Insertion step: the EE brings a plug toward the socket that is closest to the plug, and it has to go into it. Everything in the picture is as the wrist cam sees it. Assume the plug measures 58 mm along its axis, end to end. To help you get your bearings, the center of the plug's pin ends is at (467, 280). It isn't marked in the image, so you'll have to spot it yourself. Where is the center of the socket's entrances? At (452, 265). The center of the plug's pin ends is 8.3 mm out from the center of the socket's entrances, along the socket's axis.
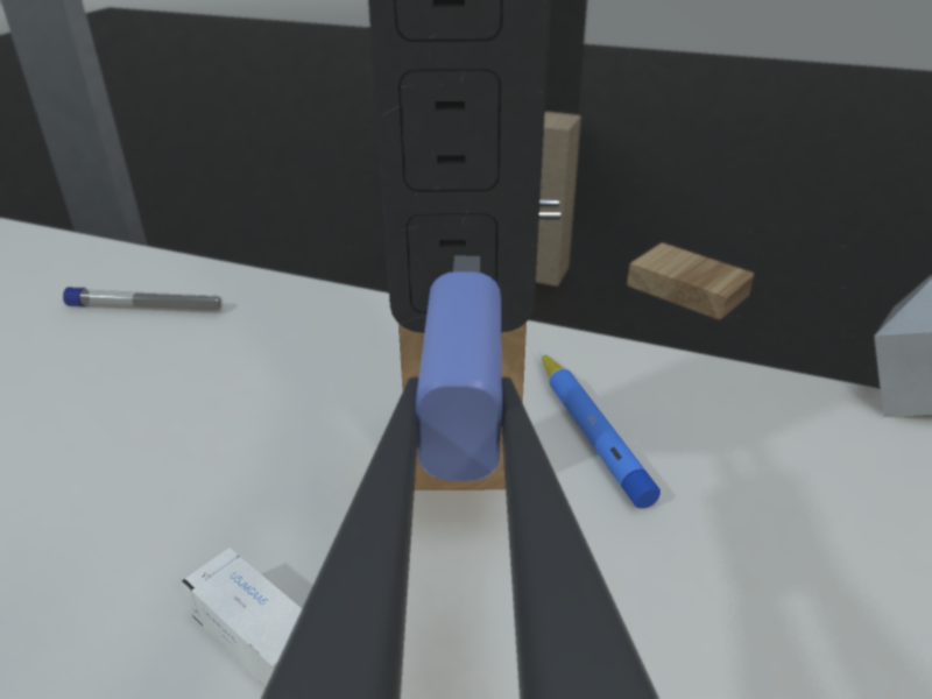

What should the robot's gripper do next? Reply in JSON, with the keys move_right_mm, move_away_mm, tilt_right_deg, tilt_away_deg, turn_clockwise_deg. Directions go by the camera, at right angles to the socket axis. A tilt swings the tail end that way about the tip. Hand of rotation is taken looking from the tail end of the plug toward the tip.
{"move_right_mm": -3.7, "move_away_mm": 0.2, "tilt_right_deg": 2, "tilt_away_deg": -2, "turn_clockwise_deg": 0}
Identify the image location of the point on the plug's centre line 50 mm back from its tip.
(460, 408)
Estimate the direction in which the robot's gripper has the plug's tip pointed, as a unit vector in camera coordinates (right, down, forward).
[0.04, -0.59, 0.80]
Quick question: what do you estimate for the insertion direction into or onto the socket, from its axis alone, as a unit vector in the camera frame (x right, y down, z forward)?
[0.00, -0.57, 0.82]
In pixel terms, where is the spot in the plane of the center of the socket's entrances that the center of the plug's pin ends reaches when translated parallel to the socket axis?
(467, 264)
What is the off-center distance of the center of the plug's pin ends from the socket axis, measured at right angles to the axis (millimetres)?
3.7 mm
